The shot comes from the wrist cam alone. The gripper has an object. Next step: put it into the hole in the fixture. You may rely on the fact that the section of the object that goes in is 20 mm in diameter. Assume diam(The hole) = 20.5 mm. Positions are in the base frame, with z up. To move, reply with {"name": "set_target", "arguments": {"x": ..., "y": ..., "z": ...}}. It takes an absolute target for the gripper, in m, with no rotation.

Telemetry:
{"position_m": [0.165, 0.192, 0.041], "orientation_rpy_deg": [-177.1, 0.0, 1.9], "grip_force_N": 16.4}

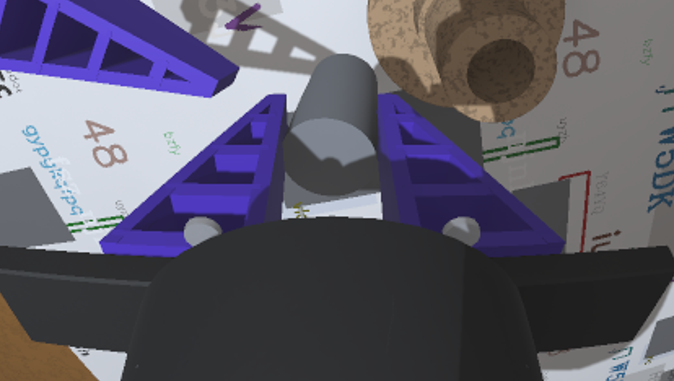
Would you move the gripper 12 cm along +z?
{"name": "set_target", "arguments": {"x": 0.165, "y": 0.192, "z": 0.161}}

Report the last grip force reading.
16.4 N
